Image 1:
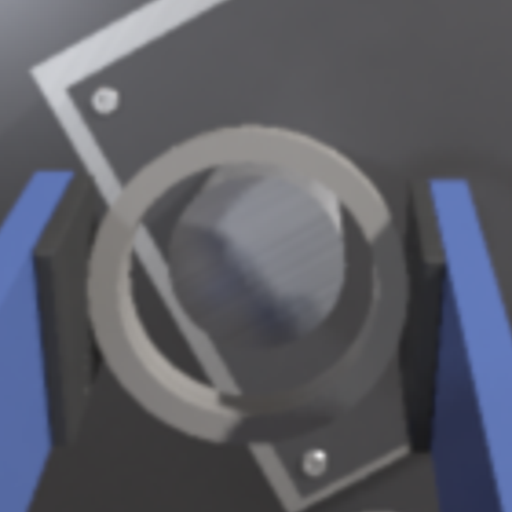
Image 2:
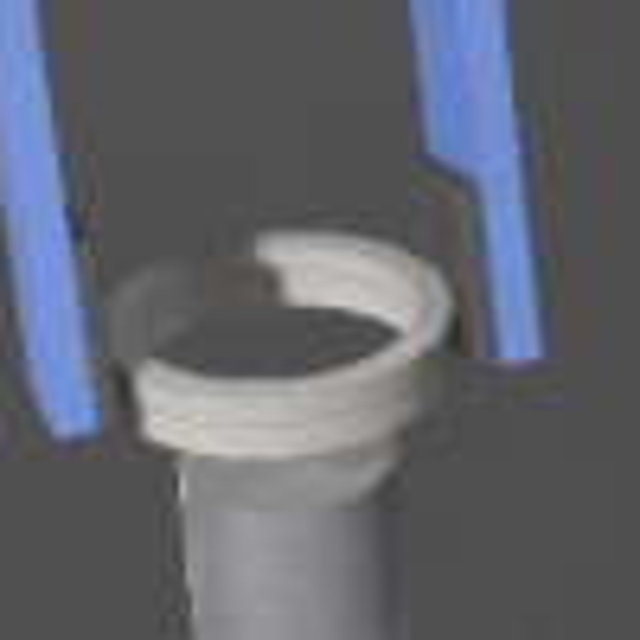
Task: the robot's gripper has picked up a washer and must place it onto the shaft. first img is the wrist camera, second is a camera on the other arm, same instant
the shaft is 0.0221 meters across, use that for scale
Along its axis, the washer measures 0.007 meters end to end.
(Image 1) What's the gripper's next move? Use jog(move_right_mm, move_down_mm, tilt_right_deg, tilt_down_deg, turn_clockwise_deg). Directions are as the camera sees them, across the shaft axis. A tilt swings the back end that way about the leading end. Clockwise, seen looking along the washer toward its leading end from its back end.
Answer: jog(-0.1, 0.7, 0, 0, 0)
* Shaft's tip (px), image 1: (256, 263)
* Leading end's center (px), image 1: (252, 276)
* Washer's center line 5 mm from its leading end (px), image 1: (249, 287)
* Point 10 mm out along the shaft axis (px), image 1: (251, 282)
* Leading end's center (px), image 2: (279, 371)
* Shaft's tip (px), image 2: (286, 456)
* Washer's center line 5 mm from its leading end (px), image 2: (275, 326)
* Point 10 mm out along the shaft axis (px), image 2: (278, 369)
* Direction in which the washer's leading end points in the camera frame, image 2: [0.04, 0.85, 0.52]
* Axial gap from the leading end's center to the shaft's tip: 10.1 mm
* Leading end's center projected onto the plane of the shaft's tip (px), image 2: (287, 459)
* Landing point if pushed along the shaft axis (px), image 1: (256, 257)
